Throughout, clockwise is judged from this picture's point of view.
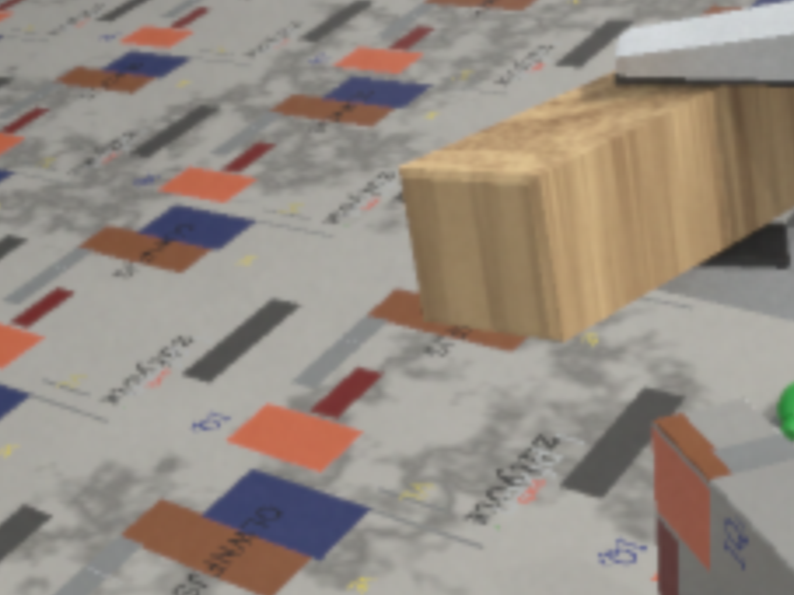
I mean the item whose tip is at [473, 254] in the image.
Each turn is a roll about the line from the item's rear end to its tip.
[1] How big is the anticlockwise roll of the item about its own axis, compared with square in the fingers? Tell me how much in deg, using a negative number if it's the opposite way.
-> 8
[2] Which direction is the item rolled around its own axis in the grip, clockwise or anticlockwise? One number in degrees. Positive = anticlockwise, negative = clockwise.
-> 8
